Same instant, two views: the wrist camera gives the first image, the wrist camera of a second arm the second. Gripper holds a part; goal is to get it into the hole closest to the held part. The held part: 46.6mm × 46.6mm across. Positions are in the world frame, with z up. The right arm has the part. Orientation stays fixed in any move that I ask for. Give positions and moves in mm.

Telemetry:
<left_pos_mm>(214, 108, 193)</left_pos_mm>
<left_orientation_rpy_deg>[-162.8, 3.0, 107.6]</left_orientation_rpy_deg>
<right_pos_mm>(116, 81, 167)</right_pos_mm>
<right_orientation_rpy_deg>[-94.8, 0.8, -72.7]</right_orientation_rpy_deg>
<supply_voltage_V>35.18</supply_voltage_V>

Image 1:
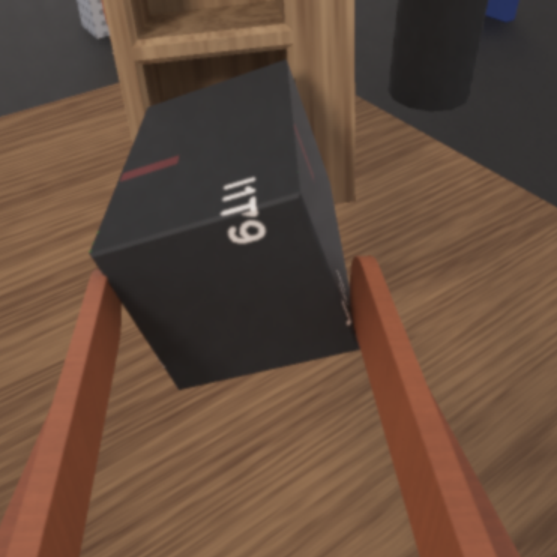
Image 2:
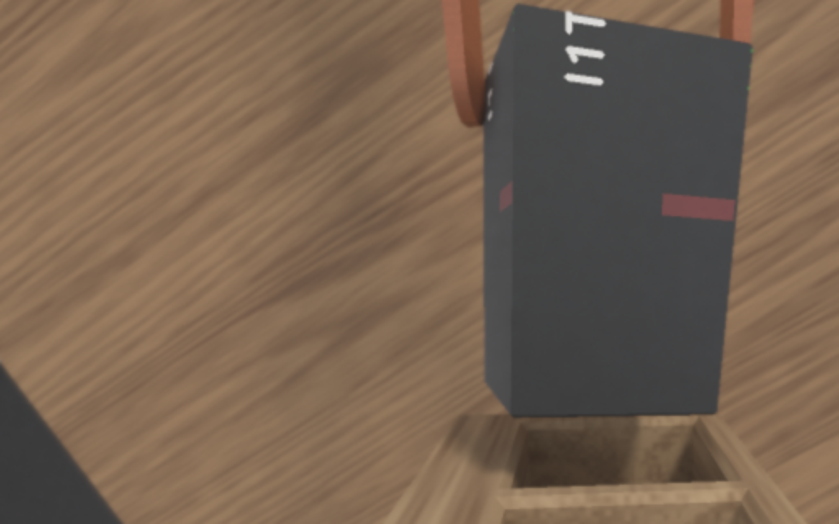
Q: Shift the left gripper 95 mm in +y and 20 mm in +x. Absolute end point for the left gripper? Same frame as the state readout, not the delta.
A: (234, 203, 193)
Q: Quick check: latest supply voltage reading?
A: 35.18 V
